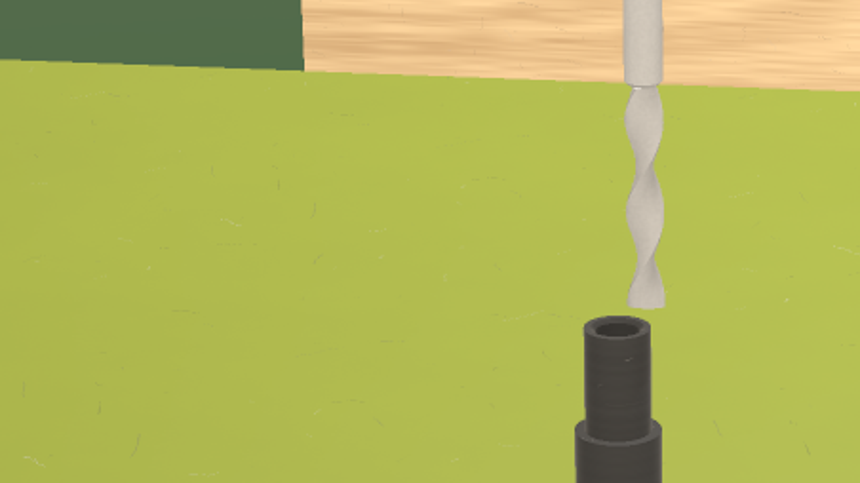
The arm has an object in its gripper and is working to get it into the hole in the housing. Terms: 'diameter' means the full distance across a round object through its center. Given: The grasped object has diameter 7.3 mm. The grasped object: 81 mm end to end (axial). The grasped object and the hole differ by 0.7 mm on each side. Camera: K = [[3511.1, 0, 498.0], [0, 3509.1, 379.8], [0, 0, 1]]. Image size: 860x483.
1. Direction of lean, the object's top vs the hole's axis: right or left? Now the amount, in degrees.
0 degrees

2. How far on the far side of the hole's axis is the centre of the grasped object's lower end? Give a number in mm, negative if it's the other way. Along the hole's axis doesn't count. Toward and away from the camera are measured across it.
0

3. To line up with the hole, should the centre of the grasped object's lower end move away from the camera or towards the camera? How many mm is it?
0 mm
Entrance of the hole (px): [617, 327]
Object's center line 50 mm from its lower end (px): [643, 54]
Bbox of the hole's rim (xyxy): [594, 319, 640, 335]
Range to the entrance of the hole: 67.4 cm
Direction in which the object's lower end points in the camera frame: [0.03, 0.92, 0.38]
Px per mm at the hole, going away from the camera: 1.9

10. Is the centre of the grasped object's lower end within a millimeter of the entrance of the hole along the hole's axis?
No
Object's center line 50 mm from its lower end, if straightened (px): [644, 53]
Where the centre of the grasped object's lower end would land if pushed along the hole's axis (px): [646, 327]
